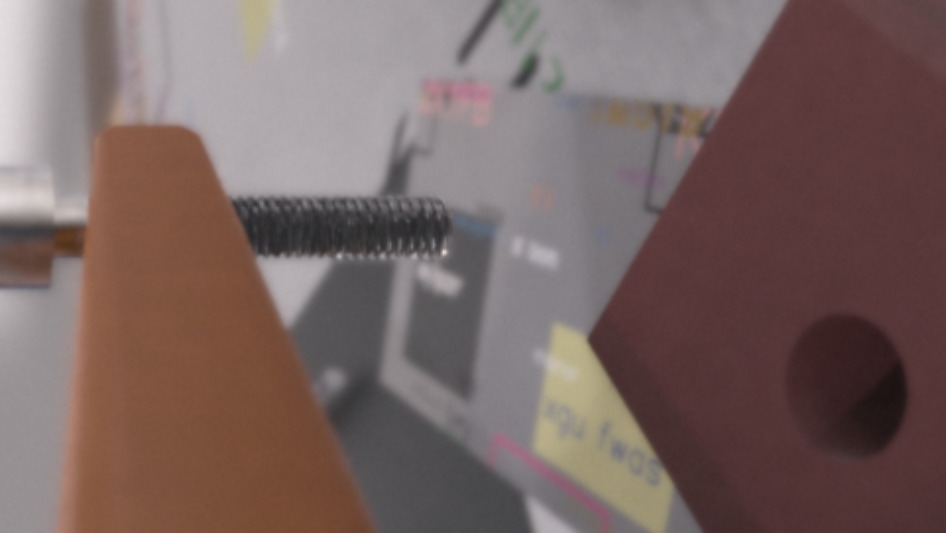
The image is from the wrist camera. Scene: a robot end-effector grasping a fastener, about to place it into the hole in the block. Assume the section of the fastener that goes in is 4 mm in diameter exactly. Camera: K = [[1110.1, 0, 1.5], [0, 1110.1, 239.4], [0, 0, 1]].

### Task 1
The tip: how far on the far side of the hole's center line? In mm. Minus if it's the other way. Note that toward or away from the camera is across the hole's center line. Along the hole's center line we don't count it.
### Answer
+24.9
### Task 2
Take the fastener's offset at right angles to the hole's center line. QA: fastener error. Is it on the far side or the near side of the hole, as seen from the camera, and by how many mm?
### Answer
Far side, 24.9 mm
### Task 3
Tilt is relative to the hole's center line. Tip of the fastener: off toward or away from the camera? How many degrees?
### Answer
Toward, 4°
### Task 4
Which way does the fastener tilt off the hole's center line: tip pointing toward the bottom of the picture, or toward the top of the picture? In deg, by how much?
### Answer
3° up
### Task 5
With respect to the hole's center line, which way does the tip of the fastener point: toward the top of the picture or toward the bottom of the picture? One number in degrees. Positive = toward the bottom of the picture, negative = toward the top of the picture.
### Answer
-3
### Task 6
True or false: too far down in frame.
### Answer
False
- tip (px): [441, 227]
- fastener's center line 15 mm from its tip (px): [189, 227]
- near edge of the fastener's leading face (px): [454, 226]
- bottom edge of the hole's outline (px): [838, 460]
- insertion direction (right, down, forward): [1.00, 0.06, 0.08]
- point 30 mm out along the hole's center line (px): [50, 344]
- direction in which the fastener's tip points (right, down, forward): [1.00, 0.00, 0.00]
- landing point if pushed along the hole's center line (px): [503, 231]
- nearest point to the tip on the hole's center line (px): [745, 381]
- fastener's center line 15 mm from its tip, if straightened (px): [194, 211]
